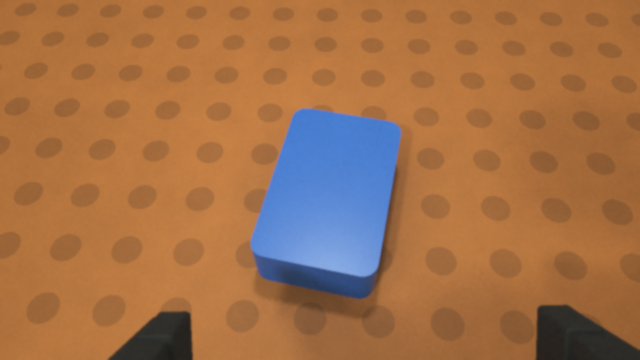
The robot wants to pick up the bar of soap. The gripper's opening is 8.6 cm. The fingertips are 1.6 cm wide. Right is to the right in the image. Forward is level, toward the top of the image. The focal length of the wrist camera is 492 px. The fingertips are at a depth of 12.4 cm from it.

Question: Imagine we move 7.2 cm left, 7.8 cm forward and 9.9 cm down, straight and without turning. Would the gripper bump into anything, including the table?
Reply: Yes.

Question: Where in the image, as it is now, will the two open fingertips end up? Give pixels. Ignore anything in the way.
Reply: (117, 247) and (286, 244)
